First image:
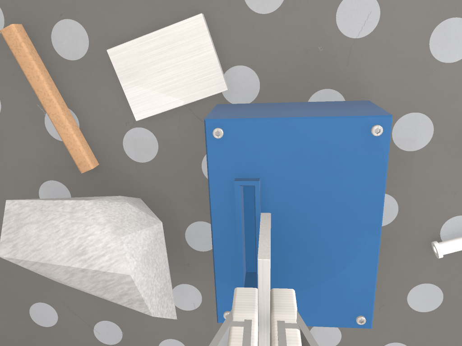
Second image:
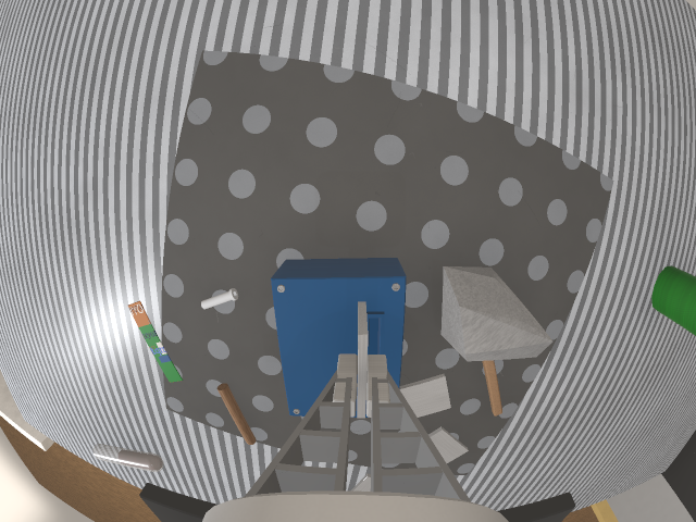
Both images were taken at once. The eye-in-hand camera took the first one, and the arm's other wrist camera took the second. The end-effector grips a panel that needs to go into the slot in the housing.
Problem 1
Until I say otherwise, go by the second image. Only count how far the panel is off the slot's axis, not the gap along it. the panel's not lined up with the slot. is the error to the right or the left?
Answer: to the left
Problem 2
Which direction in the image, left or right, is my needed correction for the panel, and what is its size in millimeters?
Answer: Right, 7 mm
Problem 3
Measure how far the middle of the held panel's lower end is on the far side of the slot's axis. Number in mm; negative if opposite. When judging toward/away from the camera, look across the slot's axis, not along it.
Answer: -11
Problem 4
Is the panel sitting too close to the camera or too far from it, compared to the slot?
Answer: Too close
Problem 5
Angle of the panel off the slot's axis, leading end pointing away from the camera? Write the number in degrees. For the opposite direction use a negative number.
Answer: 0
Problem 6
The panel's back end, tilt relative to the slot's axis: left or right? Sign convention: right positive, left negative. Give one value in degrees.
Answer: 0
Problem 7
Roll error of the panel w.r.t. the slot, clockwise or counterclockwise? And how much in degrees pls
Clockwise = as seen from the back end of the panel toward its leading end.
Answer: 1 degree clockwise
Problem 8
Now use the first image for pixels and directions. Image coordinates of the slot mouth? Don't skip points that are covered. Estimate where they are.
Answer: (248, 240)
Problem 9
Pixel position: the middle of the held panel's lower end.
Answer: (265, 263)
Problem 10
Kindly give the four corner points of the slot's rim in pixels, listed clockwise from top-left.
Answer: (240, 186), (253, 186), (256, 290), (243, 290)
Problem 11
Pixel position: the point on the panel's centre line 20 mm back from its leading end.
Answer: (264, 292)
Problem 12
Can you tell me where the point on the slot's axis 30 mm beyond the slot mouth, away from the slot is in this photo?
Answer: (243, 283)
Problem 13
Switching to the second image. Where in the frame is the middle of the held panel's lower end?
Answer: (361, 341)
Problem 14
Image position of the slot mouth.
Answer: (374, 357)
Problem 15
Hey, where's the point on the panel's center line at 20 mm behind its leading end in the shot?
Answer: (362, 361)
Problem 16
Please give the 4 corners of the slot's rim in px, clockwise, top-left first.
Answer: (369, 318), (380, 318), (377, 390), (368, 390)
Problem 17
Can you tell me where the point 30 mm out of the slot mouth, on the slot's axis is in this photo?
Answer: (376, 390)
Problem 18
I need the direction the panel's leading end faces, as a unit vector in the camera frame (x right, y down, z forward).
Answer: [0.06, -0.28, 0.96]
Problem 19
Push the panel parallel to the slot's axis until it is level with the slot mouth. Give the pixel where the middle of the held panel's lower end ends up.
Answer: (361, 341)
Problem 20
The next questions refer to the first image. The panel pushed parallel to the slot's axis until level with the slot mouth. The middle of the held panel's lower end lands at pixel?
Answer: (265, 263)
